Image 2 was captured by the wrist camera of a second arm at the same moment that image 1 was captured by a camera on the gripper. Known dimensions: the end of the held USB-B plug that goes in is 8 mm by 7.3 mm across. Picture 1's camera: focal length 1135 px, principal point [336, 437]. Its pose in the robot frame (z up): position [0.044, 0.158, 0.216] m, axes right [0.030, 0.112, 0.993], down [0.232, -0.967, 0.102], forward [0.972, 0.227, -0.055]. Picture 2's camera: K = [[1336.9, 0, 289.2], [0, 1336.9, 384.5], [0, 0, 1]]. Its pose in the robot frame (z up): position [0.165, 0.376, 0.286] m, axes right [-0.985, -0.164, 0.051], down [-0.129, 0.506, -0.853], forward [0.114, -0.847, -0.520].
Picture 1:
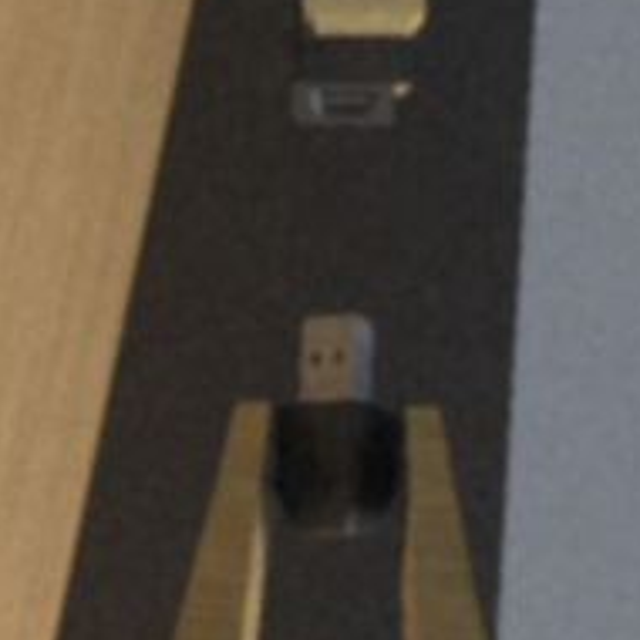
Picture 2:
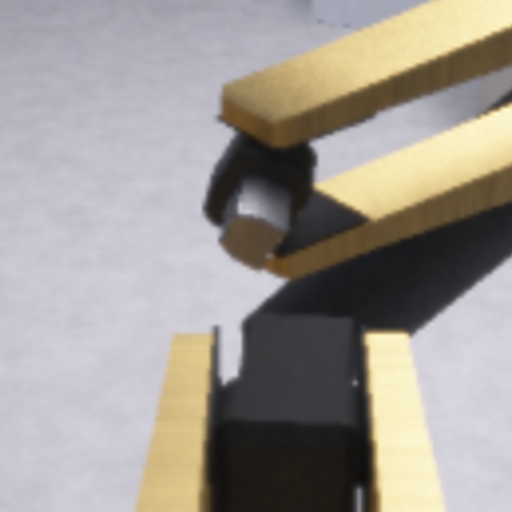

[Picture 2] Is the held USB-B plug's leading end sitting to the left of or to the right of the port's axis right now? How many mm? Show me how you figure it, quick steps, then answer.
Tip at [250, 241], port at [299, 361]
Gap along the axis ≈ 27.9 mm
Pushed straight in, it lands at [229, 357]
Its miss has a component of 70.3 px to the left
Scale that way ≈ 8.15 px/mm
Offset = 70.3 / 8.15 = 8.6 mm
=> left, 8.6 mm
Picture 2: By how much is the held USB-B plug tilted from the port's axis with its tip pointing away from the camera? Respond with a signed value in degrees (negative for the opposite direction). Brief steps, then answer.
Tip at [250, 241]
20 mm back along its center line: [262, 177]
If it were straight, that would be at [262, 173]
The difference has a component of 4.1 px further from the camera
At about 5.87 px/mm, that's 4.1 / 5.87 = 0.7 mm
Its rear end leans asin(0.7 / 20) = 2° that way, so its tip points nearer to the camera
=> -2
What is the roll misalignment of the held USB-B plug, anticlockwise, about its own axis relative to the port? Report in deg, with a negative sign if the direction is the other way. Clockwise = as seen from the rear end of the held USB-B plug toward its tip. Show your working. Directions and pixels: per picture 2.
Across its tip, its midline runs from [227, 228] to [272, 253]
Matched to the port, that would run from [224, 240] to [276, 242]
So it's rolled about 30° anticlockwise
=> 30
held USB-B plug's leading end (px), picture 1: [342, 322]
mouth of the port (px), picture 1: [343, 104]
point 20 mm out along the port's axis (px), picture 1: [342, 248]
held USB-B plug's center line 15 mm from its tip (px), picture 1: [337, 429]
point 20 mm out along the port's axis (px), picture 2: [309, 274]
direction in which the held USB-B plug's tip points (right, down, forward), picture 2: [-0.07, 0.57, -0.82]
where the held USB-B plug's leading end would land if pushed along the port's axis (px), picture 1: [344, 130]
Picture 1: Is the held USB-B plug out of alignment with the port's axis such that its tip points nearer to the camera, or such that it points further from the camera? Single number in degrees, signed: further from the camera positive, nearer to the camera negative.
0
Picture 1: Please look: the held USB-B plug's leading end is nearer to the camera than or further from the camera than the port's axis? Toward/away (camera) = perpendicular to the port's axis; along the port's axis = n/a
further
